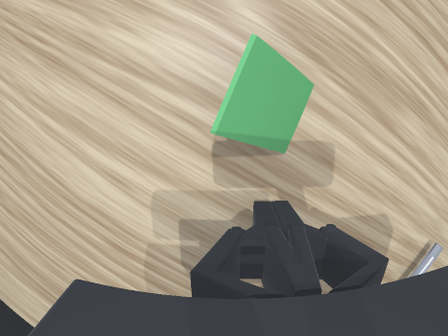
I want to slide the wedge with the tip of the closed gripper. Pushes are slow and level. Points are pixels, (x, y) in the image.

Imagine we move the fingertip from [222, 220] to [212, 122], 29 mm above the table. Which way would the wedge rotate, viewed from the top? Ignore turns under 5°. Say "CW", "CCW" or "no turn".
CW
